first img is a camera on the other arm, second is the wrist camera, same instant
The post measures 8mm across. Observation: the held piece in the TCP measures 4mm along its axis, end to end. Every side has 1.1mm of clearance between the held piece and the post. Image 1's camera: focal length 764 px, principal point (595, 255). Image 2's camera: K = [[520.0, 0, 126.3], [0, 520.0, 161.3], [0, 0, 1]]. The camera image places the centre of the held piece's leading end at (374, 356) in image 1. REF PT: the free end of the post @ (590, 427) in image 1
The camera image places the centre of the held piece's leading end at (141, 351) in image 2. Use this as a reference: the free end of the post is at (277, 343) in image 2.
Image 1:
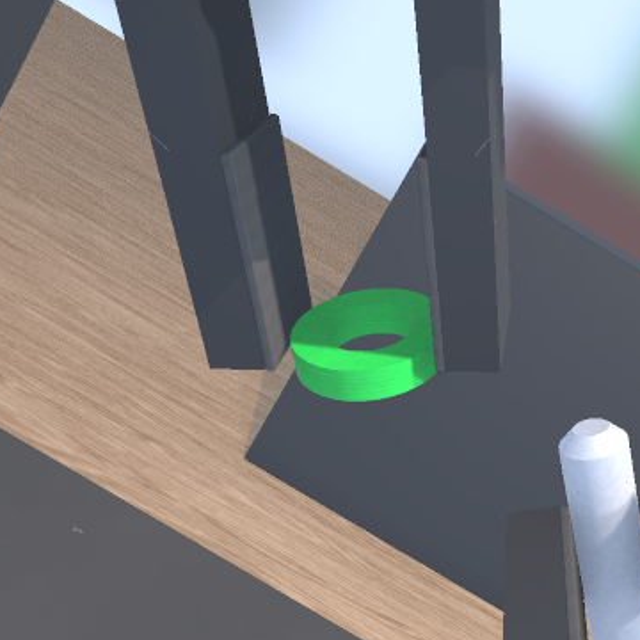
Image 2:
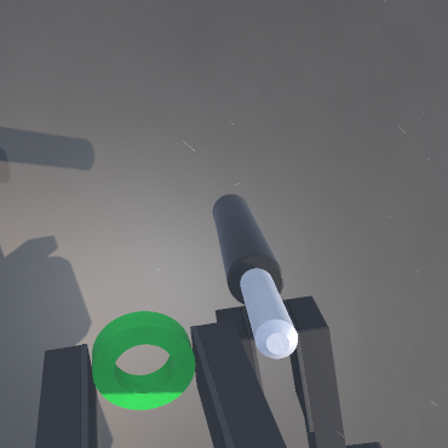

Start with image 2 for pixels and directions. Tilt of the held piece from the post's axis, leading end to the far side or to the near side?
Near side
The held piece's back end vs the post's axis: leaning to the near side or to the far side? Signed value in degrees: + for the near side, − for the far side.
-14
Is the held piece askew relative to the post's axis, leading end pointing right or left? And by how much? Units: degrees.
Left, 10°
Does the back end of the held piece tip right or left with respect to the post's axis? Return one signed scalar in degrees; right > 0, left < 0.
10
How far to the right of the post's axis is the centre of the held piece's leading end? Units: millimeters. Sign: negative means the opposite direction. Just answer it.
-24.5
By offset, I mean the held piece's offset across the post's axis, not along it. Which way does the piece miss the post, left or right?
left
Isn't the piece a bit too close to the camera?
Yes
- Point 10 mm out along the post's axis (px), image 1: (577, 344)
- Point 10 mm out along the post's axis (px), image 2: (287, 371)
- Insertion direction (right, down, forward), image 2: [0.12, -0.13, 0.98]
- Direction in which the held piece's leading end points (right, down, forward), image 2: [-0.08, -0.34, 0.94]
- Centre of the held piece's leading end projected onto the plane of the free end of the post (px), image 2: (146, 326)
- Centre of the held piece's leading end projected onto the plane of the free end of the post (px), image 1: (391, 433)
